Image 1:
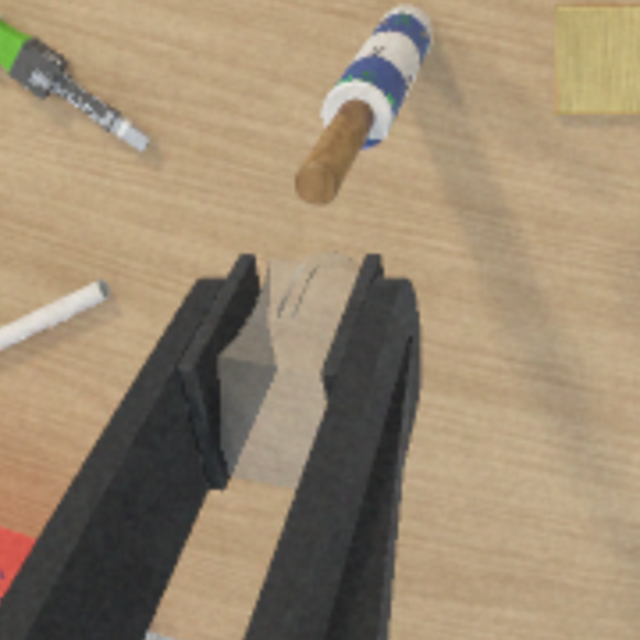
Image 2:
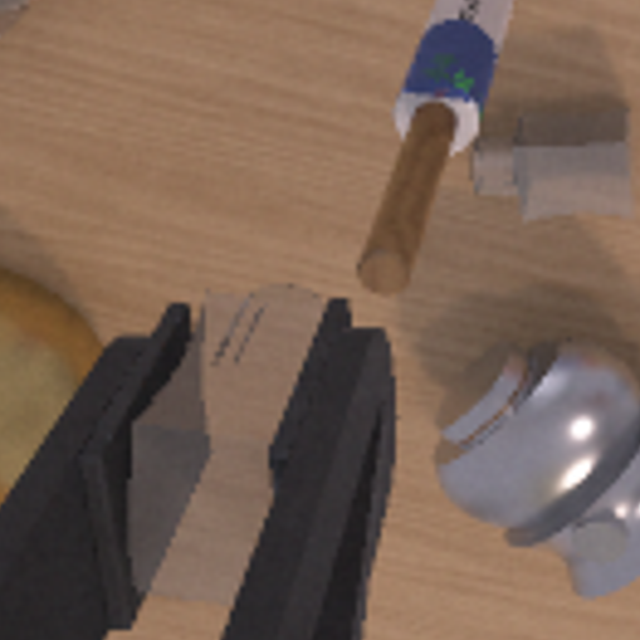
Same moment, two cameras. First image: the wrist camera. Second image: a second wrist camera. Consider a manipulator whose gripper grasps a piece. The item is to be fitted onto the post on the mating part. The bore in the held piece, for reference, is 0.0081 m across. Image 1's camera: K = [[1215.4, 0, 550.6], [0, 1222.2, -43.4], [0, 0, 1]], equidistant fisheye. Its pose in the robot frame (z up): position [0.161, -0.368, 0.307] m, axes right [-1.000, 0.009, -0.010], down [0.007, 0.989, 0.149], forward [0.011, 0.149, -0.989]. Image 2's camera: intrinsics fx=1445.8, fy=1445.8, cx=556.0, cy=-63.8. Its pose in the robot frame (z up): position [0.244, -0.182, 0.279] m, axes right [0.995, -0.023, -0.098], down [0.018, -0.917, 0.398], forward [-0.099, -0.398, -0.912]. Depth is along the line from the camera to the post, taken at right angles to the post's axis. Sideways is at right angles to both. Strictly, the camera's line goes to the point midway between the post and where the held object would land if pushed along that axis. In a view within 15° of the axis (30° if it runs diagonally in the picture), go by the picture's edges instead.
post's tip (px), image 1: (315, 185)
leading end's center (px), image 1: (333, 287)
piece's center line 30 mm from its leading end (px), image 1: (285, 406)
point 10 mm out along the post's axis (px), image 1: (303, 206)
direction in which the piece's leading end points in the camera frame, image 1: [0.05, -0.28, 0.96]
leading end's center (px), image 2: (286, 327)
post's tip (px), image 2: (383, 275)
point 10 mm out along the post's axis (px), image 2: (367, 322)
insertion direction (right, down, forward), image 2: [0.10, -0.40, 0.91]
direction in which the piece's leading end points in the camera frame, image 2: [0.05, -0.28, 0.96]
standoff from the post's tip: 22.0 mm
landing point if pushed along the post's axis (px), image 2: (330, 222)
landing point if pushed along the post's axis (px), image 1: (357, 233)

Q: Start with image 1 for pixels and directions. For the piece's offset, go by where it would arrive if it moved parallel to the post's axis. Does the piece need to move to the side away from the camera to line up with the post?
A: No

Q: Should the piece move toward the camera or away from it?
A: toward

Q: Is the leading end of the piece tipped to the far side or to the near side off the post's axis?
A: near side

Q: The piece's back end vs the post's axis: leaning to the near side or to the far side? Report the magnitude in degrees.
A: far side, 7.8 degrees

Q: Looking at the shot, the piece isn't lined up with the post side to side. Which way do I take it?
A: Left

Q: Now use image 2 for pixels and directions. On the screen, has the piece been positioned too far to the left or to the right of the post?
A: It has been positioned too far to the left.

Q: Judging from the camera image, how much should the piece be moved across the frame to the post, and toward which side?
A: 9.1 mm toward the right

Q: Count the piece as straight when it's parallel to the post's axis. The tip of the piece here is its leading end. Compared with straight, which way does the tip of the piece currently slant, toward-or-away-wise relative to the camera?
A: Away from the camera

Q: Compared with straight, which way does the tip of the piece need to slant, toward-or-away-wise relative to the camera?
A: Toward the camera
